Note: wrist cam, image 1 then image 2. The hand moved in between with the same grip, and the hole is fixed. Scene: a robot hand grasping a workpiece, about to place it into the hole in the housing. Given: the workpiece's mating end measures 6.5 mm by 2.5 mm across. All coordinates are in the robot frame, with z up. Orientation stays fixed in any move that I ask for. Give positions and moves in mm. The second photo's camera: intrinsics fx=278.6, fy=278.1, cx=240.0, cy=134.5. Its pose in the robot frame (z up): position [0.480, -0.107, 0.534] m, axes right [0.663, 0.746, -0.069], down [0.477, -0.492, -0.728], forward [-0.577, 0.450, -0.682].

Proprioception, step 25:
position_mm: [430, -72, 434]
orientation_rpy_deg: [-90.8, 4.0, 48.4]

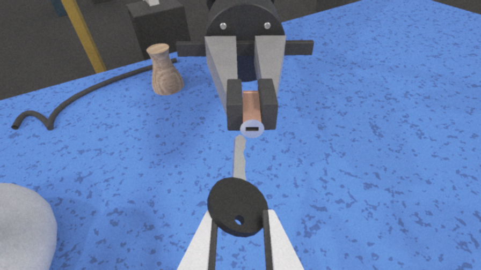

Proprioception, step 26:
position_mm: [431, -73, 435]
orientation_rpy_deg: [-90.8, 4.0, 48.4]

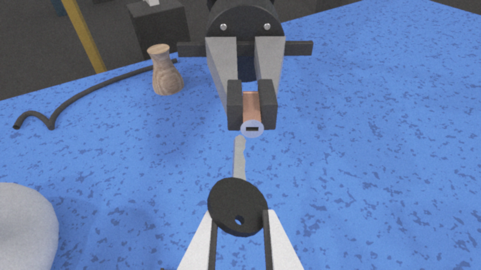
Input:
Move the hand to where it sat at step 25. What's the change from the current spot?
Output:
[-1, 1, -1]

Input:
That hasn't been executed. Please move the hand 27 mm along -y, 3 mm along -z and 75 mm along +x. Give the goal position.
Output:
[506, -100, 432]
